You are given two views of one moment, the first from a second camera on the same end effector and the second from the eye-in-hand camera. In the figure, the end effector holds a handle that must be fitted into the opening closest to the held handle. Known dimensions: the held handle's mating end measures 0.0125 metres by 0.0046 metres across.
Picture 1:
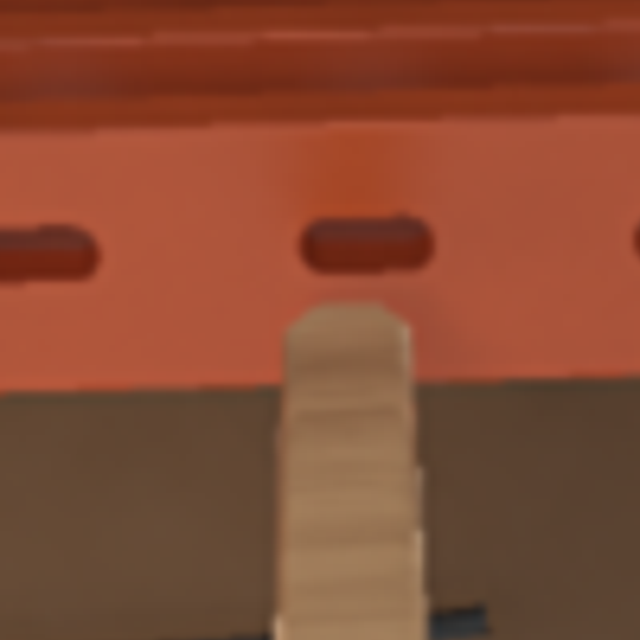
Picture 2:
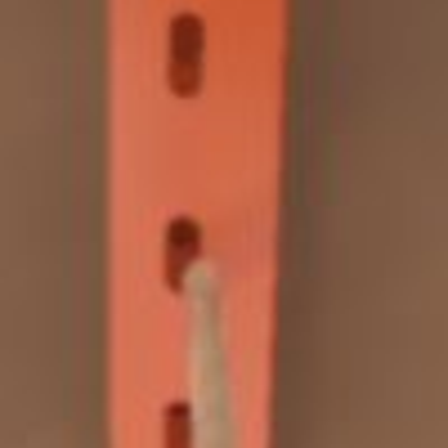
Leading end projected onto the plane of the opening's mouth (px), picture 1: [346, 276]

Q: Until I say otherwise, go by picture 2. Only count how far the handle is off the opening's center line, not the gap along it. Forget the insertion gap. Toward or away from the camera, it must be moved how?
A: Toward the camera

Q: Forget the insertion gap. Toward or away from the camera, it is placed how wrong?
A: Too far away from the camera
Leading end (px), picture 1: [345, 317]
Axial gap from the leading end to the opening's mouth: 8 mm
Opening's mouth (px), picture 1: [366, 245]
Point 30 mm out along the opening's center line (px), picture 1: [367, 418]
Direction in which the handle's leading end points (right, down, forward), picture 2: [-0.06, -0.30, 0.95]

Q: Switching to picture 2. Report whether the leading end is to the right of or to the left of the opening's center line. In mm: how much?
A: 3 mm right

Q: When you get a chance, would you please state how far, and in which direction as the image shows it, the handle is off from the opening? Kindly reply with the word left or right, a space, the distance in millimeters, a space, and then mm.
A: right 3 mm

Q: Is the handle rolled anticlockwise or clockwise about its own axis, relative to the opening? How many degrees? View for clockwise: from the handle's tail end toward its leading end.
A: 1.6° anticlockwise
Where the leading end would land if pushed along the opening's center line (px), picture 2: [201, 268]
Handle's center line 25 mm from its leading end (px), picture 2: [207, 358]
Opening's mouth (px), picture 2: [182, 255]
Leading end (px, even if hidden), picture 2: [201, 287]
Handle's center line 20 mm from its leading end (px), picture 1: [347, 441]
